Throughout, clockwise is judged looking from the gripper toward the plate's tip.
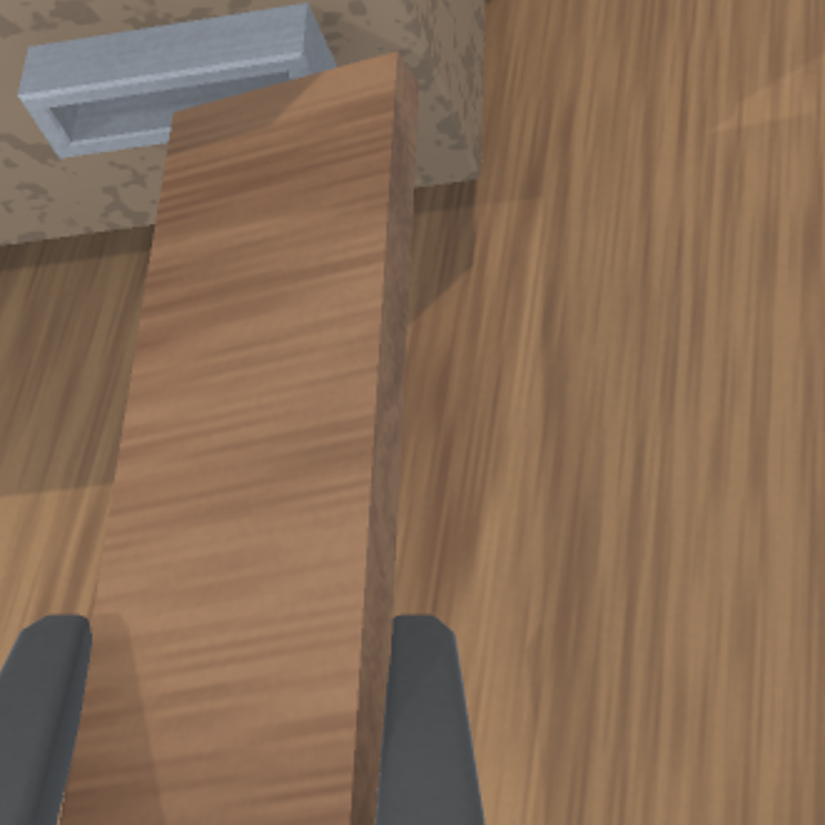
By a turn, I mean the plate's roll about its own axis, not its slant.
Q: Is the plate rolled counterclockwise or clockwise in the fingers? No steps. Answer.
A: Counterclockwise

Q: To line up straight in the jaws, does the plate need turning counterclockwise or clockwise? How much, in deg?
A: Clockwise, 22°
